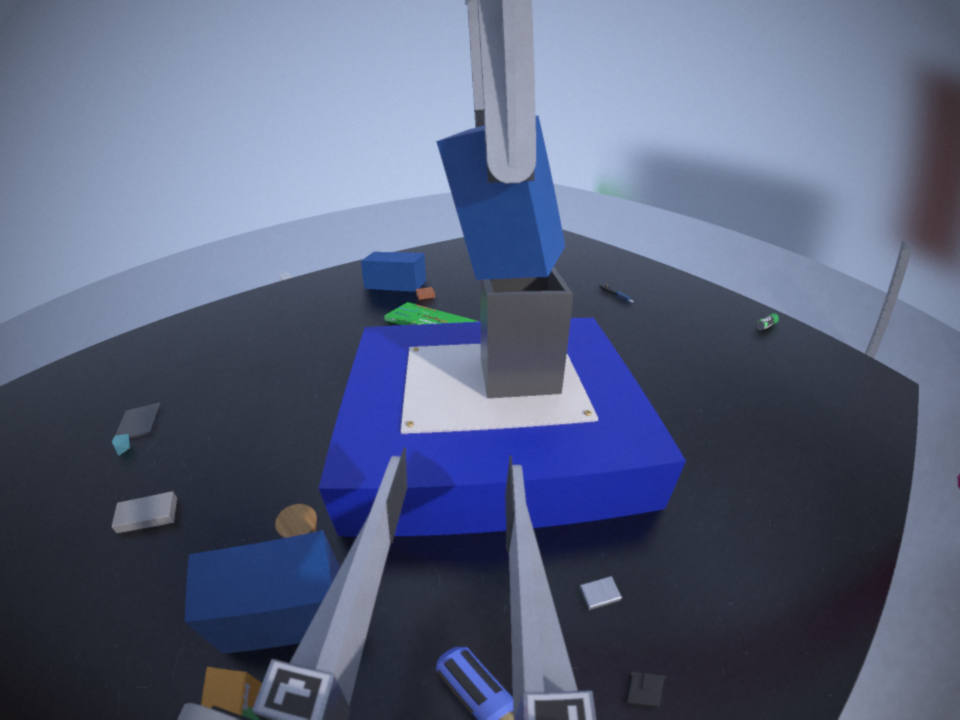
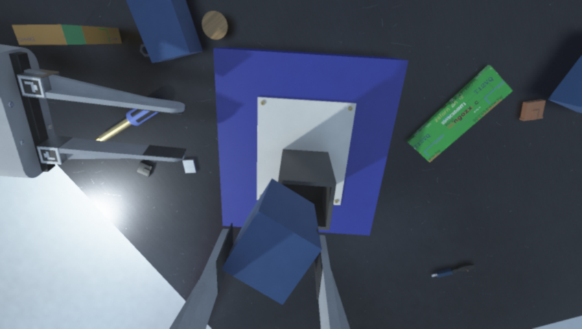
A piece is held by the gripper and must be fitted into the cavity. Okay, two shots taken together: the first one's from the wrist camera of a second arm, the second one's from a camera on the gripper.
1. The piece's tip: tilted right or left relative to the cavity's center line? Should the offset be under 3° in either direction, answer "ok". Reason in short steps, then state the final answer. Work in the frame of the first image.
Tip at (522, 262)
30 mm back along its center line: (511, 213)
If it were straight, that would be at (524, 211)
The difference has a component of 12.9 px left
At about 1.82 px/mm, that's 12.9 / 1.82 = 7.1 mm
Its tail end leans asin(7.1 / 30) = 14° that way, so its tip points right
So: Right
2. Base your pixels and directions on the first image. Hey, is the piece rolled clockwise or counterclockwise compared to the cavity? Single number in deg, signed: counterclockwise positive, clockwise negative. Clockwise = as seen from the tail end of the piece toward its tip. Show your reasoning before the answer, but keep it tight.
Across its tip, its midline runs from (489, 264) to (557, 260)
Matched to the cavity, that would run from (487, 271) to (557, 253)
So it's rolled about 28° clockwise
So: -28
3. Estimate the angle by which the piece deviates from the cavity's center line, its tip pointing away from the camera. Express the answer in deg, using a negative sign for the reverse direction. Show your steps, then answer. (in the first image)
If it were straight, the piece would be seen about 71° from end-on
It's seen about 68° from end-on
Its tail end leans 71 - 68 = 3° closer to the camera, so its tip points farther from the camera
So: +3
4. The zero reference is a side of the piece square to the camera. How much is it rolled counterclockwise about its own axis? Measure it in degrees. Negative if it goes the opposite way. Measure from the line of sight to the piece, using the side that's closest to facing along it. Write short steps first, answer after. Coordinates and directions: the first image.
Across its tip, its midline runs from (489, 264) to (557, 260)
Square to the camera, that would run from (487, 270) to (557, 254)
So it's rolled about 23° clockwise
So: -23
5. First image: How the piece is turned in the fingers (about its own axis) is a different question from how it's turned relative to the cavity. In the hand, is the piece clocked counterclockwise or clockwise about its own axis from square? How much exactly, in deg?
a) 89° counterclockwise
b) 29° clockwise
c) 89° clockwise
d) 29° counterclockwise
b
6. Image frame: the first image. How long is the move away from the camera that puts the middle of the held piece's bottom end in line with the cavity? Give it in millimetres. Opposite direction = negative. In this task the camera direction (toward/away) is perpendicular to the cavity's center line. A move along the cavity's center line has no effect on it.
+22.7
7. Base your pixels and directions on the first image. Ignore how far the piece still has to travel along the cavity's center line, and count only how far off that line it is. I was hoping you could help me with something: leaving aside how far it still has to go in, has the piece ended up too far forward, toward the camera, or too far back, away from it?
forward
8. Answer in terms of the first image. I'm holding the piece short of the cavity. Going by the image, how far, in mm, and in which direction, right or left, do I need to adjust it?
1.1 mm, right
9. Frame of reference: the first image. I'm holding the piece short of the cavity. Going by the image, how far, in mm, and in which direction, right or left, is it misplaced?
1.1 mm, left
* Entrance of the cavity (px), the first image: (523, 278)
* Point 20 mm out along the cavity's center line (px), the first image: (524, 248)
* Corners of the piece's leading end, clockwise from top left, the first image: (501, 250), (565, 246), (547, 276), (476, 280)
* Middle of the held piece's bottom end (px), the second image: (280, 211)
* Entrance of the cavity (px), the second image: (305, 206)
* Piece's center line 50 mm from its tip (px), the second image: (275, 236)
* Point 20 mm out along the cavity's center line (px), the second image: (305, 219)
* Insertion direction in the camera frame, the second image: [0.03, -0.41, 0.91]
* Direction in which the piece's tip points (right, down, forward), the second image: [0.03, -0.18, 0.98]
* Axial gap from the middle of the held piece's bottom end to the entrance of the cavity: 18.6 mm
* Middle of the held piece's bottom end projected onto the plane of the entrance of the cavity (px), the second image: (281, 199)
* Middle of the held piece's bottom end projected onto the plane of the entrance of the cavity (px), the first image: (521, 291)
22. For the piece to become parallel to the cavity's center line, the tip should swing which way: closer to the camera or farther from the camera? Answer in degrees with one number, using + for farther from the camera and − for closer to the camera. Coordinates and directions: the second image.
-14
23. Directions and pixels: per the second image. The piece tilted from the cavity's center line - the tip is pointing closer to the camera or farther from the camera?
Farther
